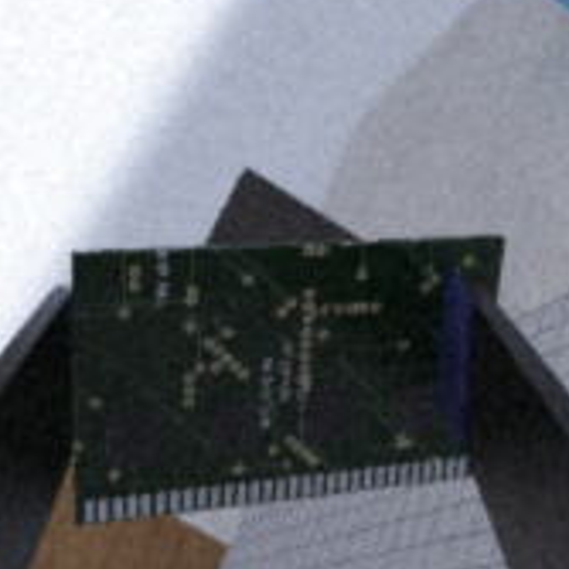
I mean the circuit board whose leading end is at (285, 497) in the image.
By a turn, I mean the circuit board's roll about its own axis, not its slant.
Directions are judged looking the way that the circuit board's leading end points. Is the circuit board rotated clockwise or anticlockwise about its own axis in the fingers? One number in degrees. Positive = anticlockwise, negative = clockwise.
16
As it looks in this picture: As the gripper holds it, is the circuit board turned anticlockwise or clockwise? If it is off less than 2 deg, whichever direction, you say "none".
Anticlockwise
